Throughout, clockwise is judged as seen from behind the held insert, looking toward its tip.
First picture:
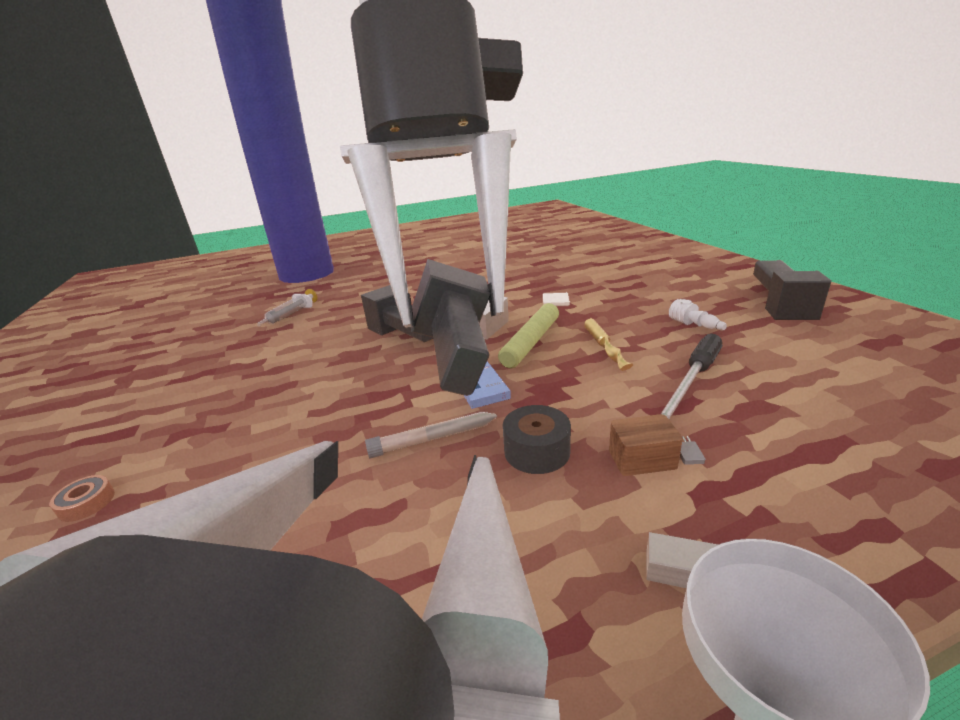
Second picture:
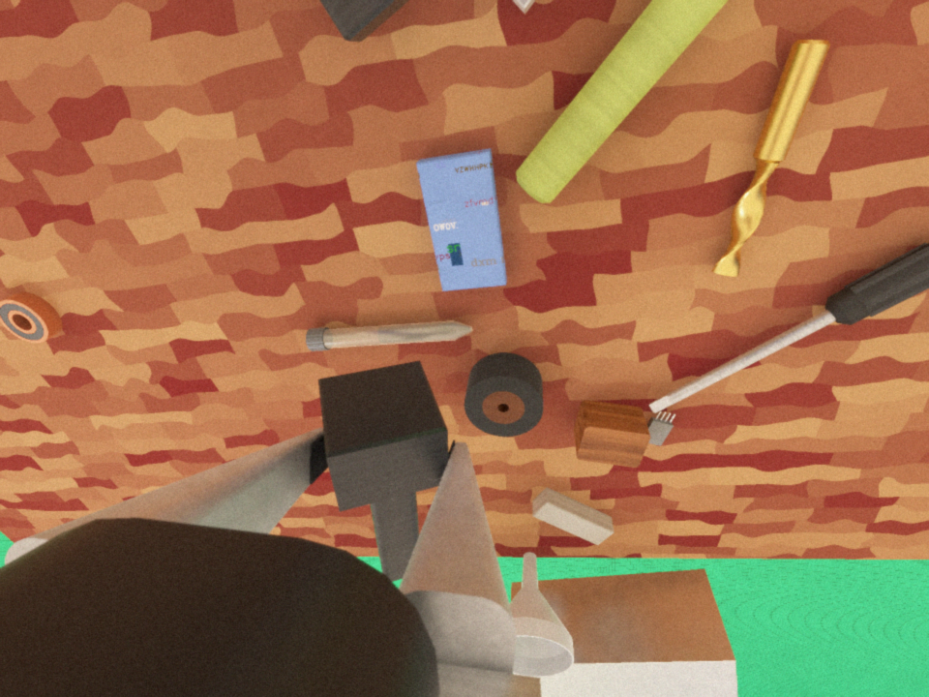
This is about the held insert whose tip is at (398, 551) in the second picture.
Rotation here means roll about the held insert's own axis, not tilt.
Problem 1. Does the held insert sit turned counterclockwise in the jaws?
Yes

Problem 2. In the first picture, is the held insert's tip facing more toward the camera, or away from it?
Toward
